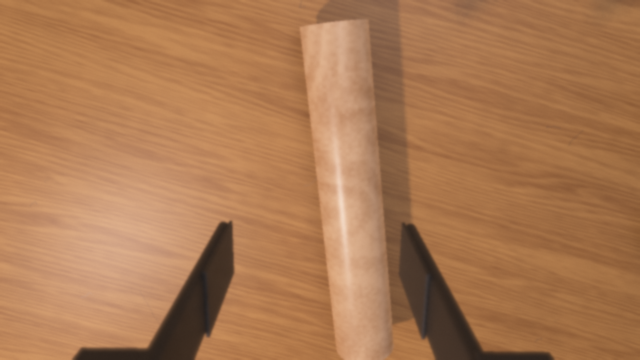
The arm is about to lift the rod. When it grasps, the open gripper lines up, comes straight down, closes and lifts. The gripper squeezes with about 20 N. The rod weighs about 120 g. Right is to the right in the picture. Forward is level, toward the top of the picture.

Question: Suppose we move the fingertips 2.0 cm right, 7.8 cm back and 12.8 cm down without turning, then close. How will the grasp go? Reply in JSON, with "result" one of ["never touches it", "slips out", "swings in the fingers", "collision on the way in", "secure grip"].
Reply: {"result": "secure grip"}

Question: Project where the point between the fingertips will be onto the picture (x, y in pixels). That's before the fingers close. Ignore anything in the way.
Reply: (349, 281)
